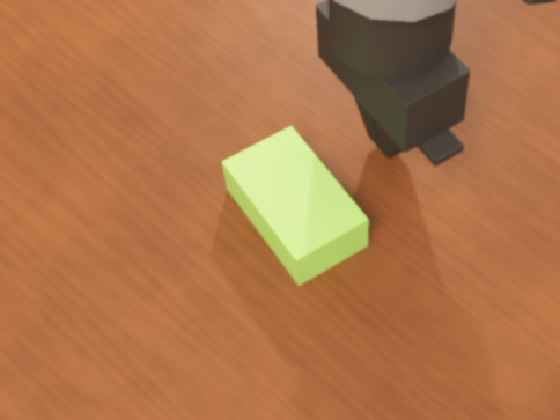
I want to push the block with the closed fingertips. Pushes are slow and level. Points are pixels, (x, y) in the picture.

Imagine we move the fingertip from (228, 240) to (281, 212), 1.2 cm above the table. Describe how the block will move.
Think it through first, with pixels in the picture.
In the picture, it goes mostly right.
The center of mass is at (294, 203).
The push's line passes through the center of mass.
Pushing right, through the center of mass, slides it with almost no turn.
Answer: It slides along with almost no turn.
